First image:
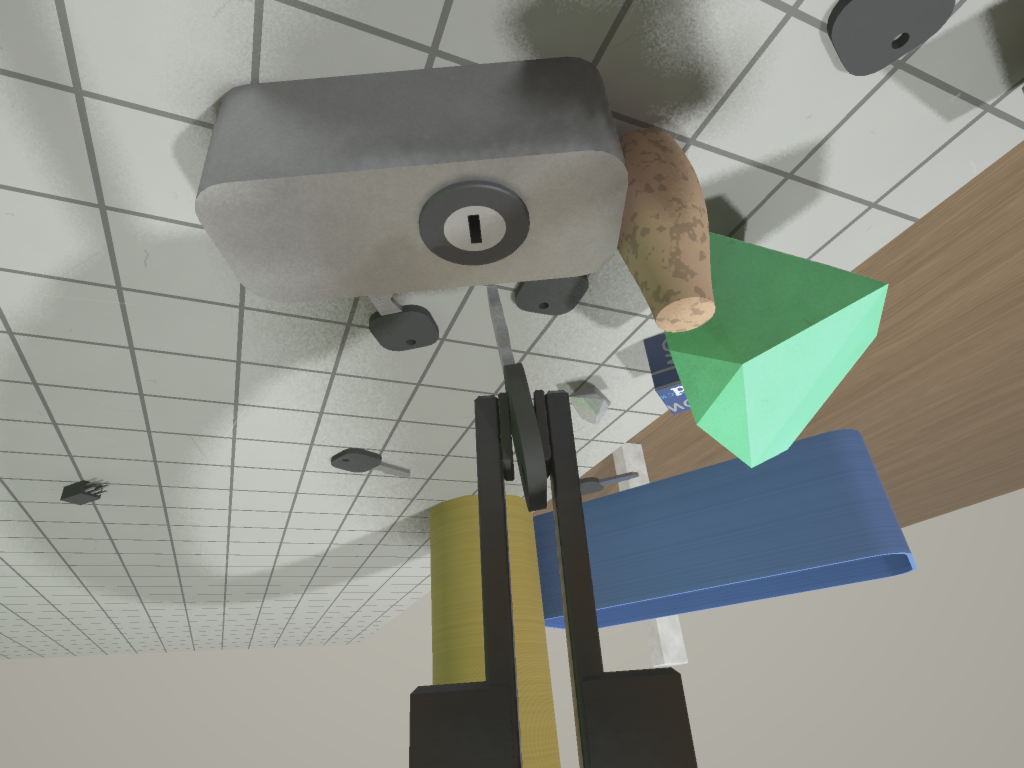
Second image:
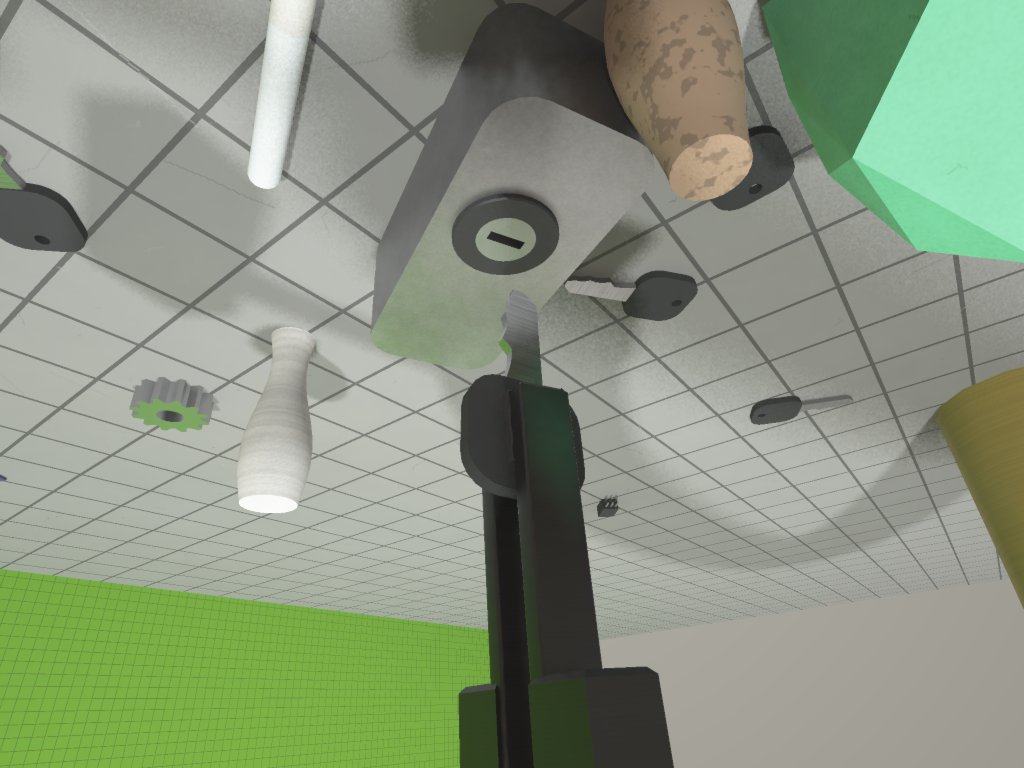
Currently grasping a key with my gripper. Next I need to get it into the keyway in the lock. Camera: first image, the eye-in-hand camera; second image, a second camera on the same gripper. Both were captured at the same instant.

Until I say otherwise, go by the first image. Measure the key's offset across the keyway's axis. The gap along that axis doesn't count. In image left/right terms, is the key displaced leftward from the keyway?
No

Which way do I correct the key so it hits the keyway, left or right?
left

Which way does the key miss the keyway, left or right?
right

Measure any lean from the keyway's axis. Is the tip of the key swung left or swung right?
It's swung left.

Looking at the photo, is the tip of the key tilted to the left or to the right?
To the left.

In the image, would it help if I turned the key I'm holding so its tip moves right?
Yes

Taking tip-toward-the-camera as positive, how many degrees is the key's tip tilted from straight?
-5 degrees
